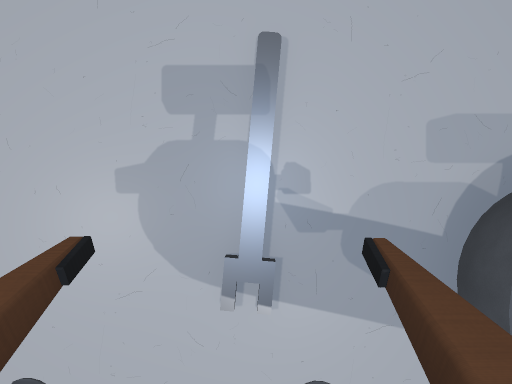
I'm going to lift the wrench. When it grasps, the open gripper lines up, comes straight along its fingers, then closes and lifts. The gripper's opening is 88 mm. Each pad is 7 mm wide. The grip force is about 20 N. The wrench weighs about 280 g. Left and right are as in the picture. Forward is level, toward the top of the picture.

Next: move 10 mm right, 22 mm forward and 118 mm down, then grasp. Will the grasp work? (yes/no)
yes
